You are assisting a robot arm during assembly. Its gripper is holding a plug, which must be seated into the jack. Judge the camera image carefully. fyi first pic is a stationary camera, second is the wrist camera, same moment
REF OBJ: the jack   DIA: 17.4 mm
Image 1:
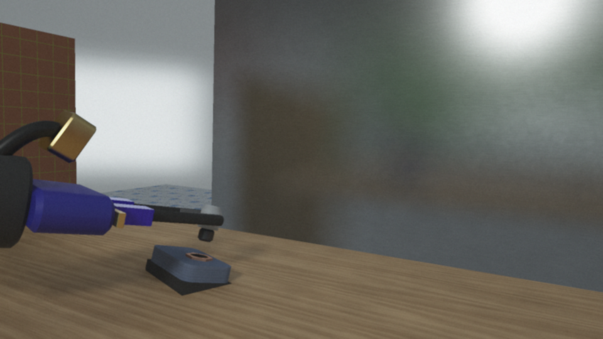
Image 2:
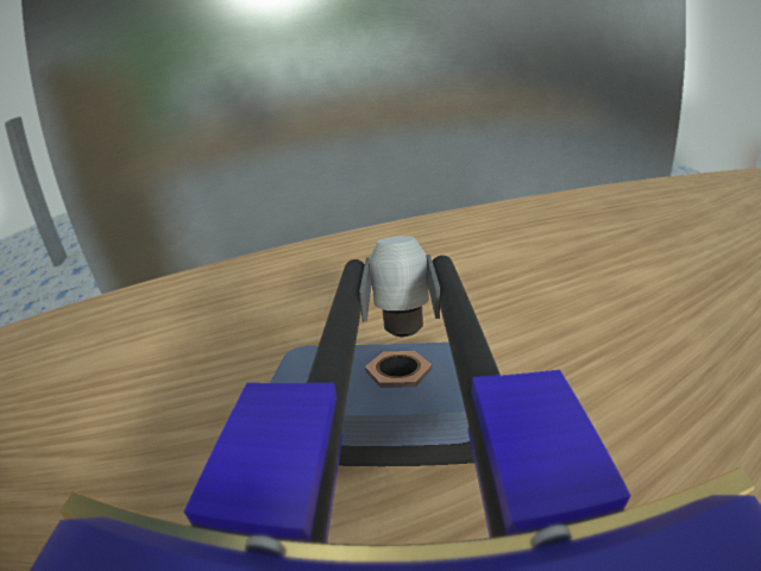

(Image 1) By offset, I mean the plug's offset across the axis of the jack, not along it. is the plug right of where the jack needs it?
yes

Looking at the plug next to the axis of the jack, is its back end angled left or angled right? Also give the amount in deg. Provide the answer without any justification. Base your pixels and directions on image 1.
right, 1°

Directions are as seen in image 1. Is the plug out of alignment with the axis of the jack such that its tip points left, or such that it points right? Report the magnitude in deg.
left, 1°

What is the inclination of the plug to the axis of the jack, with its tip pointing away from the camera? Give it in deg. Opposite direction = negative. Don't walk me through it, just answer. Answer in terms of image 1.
-3

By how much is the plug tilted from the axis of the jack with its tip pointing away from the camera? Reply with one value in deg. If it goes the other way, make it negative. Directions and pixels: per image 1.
-3

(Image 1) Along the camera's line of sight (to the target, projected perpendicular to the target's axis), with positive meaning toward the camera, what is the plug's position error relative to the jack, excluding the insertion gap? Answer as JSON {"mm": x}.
{"mm": 3}

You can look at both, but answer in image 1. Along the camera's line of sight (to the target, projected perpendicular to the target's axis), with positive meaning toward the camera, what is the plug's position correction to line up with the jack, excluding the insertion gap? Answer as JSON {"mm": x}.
{"mm": -3}

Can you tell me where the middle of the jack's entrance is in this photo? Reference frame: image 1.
(199, 255)

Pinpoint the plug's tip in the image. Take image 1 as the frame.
(204, 241)

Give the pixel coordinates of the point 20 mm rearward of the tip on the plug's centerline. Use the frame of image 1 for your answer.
(209, 223)

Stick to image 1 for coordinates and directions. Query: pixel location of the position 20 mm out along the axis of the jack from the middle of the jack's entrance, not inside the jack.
(203, 237)

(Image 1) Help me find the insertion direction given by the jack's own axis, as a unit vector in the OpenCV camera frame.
[-0.21, 0.98, -0.07]

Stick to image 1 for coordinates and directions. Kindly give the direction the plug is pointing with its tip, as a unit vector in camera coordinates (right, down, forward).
[-0.21, 0.97, -0.13]

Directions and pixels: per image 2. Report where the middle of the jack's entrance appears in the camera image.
(398, 365)

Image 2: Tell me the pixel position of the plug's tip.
(404, 331)

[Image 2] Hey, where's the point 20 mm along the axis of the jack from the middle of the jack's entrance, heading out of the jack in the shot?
(396, 326)

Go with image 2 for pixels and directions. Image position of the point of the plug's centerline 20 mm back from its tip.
(400, 286)

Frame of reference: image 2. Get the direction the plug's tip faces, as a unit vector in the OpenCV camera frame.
[0.10, 0.95, 0.30]

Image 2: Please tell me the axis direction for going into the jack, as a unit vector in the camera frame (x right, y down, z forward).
[0.06, 0.94, 0.34]

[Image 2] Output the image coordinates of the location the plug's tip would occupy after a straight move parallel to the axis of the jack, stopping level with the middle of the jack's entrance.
(405, 365)

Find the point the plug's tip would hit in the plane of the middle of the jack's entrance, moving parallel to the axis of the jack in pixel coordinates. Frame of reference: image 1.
(201, 256)

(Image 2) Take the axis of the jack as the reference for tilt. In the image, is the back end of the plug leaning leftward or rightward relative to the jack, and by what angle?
Leftward, 2°

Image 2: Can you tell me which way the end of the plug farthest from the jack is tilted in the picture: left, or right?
Left
